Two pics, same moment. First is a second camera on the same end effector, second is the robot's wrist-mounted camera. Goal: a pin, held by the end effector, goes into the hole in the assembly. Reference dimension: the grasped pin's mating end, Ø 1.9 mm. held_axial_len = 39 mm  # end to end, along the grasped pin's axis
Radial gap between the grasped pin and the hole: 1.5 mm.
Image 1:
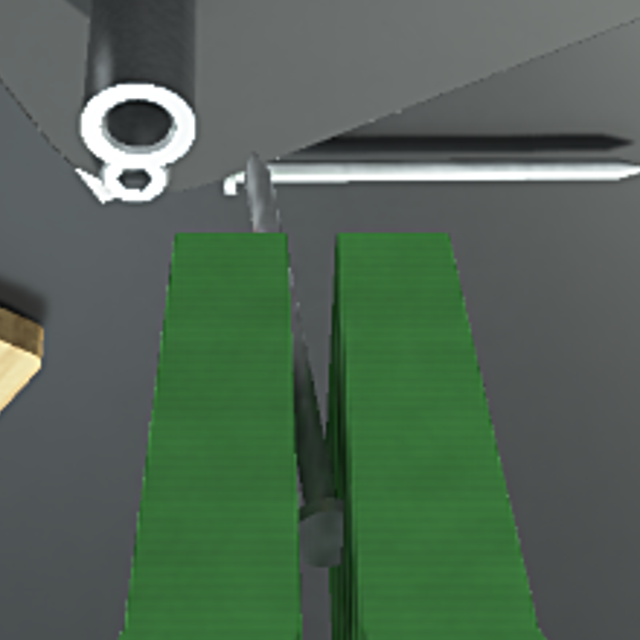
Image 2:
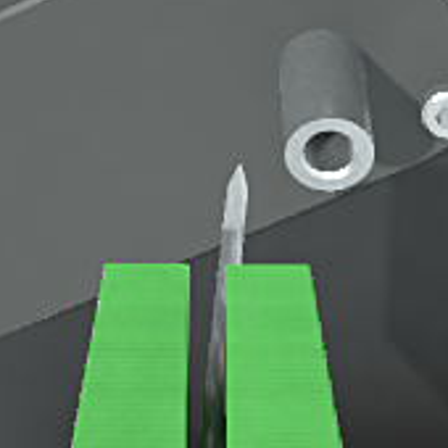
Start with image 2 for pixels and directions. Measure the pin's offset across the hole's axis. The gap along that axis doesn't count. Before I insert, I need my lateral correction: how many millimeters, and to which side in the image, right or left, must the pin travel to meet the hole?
8.4 mm, right

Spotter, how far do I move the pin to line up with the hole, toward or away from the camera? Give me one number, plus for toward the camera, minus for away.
-1.1 mm

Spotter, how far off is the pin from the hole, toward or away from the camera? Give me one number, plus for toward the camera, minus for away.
+1.1 mm

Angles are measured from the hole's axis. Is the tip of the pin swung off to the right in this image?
Yes.

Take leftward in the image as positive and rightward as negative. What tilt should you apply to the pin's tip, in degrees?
6°

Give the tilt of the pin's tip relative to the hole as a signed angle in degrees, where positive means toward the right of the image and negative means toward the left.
+6°

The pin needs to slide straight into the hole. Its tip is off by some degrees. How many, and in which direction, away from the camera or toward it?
9 degrees, toward the camera.
